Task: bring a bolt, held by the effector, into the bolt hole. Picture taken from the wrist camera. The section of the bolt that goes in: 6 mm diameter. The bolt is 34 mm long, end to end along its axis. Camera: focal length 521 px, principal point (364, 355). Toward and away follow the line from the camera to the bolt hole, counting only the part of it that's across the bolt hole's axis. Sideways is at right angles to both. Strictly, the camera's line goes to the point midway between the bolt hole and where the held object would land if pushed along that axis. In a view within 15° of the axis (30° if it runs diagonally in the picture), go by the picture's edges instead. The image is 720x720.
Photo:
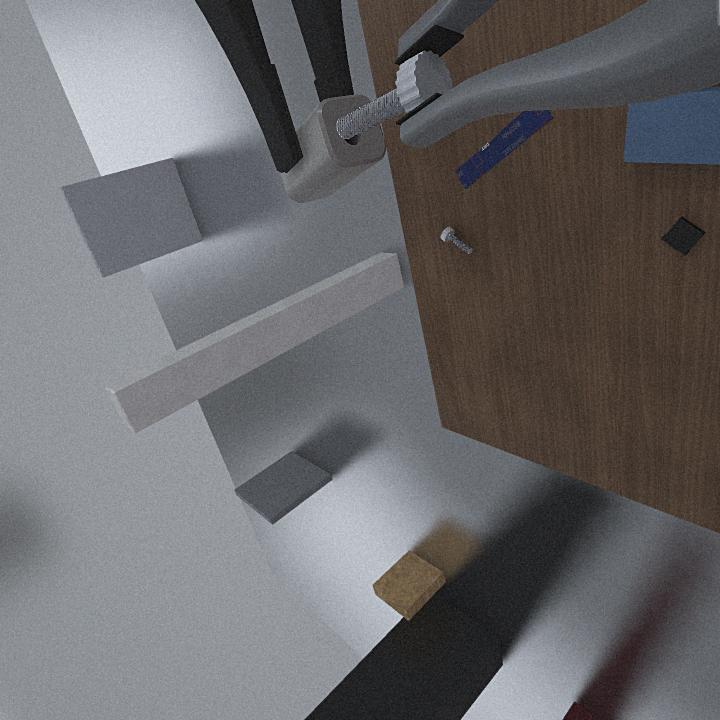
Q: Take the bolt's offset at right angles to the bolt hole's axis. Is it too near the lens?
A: Yes

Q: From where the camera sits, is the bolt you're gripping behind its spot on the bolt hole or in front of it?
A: In front

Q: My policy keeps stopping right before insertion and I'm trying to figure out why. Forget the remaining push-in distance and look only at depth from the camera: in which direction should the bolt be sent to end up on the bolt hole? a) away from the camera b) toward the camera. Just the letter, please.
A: a

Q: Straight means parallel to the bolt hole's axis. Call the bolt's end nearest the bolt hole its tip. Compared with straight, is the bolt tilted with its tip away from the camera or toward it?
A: It's tilted with its tip toward the camera.

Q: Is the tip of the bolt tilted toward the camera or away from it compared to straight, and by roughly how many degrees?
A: Toward the camera, 11°

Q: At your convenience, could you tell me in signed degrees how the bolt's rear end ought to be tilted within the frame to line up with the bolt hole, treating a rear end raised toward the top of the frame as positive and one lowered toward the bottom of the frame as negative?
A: +11°

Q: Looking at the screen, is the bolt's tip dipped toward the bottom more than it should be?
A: No
